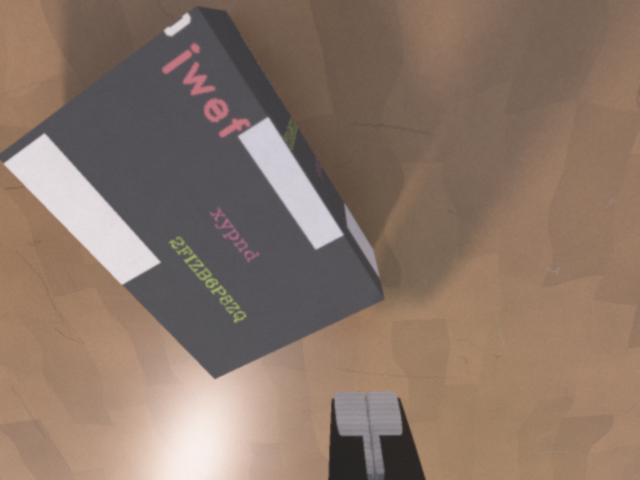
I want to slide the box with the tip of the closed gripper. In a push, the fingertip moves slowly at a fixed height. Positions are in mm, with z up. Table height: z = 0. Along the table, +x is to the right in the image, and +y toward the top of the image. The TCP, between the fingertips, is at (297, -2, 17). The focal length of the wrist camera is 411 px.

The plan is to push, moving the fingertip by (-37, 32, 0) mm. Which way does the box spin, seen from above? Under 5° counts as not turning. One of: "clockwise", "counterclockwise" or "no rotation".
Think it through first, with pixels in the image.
The push goes from (364, 405) to (206, 307).
In the image, it goes mostly left.
The center of mass is at (219, 211). Projected to the push's height, it's at (213, 223).
The push's line passes below the center of mass.
Pushing left, below the center of mass, turns it clockwise.
Answer: clockwise

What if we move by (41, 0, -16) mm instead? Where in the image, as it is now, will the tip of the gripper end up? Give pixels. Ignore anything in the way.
(497, 363)
